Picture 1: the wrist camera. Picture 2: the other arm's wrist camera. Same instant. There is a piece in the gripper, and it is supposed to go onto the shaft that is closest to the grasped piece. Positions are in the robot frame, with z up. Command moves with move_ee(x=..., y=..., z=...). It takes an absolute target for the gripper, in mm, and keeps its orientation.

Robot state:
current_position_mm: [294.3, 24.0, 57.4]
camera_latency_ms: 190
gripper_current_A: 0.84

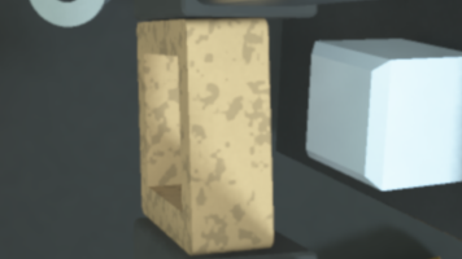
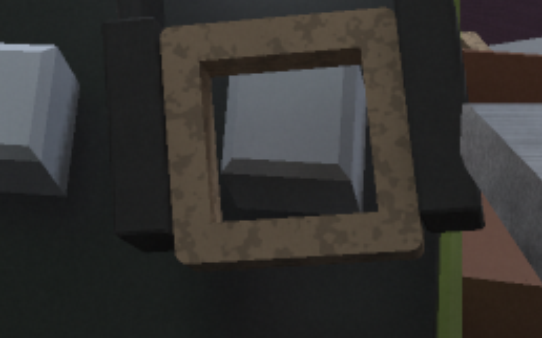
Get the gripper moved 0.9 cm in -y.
move_ee(x=294.3, y=15.0, z=57.4)
